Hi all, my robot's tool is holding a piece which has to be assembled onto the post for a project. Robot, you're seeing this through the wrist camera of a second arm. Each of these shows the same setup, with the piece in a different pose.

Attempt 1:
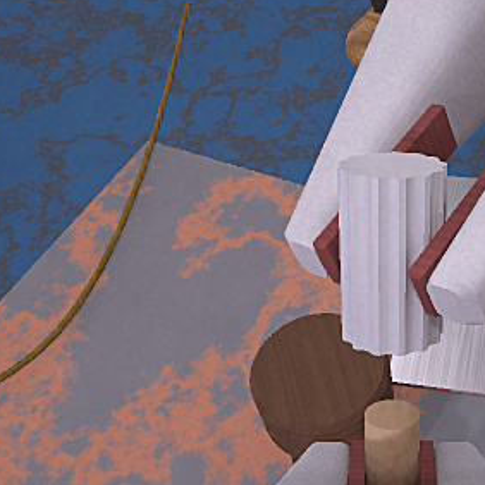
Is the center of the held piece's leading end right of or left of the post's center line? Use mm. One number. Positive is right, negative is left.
0.0

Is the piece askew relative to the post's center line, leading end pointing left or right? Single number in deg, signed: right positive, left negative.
0
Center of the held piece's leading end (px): (392, 332)
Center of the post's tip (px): (392, 414)
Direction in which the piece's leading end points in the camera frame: [0.00, 0.93, 0.37]

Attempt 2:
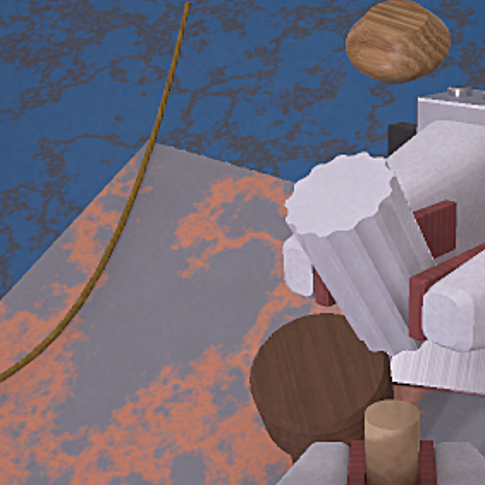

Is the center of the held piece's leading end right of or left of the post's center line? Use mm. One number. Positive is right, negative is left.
+1.5

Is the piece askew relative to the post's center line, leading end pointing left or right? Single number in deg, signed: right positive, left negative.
+19
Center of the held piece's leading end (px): (402, 313)
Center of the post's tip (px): (392, 414)
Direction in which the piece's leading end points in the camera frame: [0.33, 0.64, 0.70]

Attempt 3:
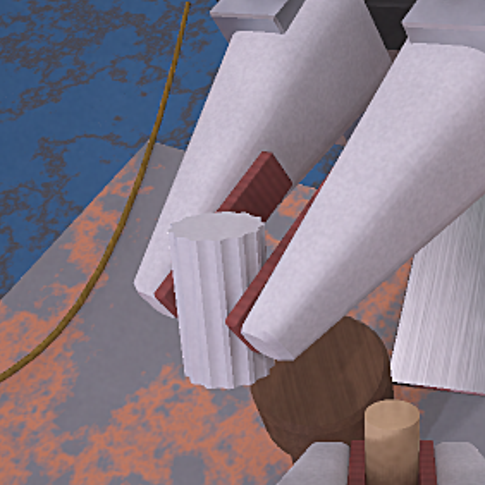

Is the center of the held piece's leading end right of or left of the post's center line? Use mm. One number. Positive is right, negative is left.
-24.1

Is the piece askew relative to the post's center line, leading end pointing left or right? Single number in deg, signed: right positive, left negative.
0
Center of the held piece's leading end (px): (229, 367)
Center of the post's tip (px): (392, 414)
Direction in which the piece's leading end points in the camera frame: [0.00, 0.93, 0.37]

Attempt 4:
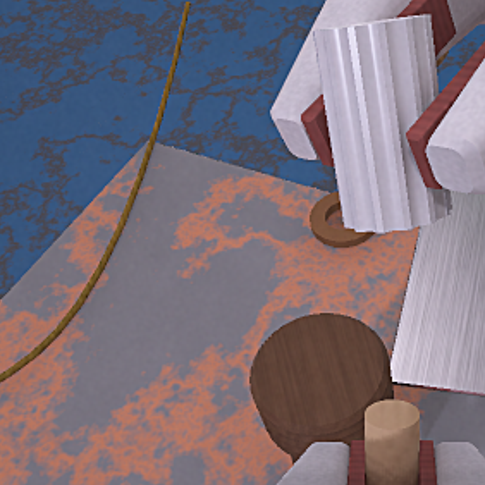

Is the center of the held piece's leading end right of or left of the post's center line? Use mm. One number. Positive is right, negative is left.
+0.7

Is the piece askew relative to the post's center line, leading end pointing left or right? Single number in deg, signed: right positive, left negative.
+8
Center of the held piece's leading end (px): (397, 216)
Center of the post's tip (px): (392, 414)
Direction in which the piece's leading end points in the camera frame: [0.13, 0.94, 0.33]

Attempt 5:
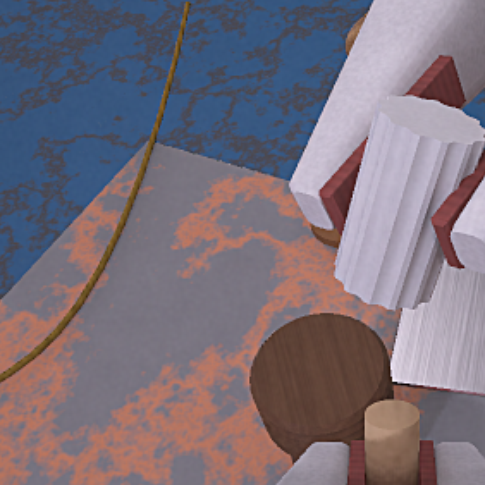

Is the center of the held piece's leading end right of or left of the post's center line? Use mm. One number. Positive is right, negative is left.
-1.1

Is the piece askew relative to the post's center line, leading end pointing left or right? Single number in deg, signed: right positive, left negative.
-15
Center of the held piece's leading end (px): (383, 279)
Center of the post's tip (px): (392, 414)
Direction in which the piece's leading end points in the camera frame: [-0.26, 0.82, 0.51]

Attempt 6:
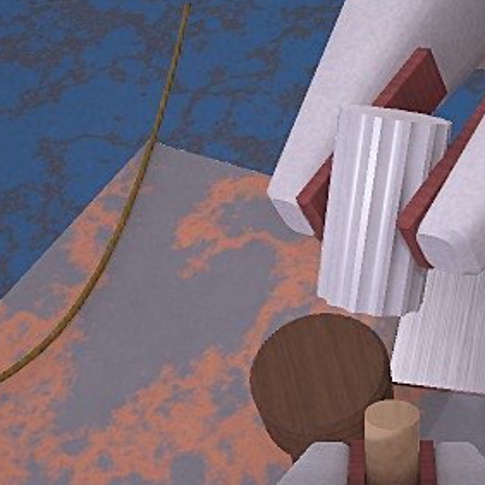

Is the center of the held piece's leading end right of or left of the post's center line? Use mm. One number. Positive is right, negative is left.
-3.0

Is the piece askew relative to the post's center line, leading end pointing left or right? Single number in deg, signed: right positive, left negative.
-8
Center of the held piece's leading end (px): (369, 297)
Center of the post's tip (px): (392, 414)
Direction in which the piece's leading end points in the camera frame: [-0.15, 0.95, 0.29]
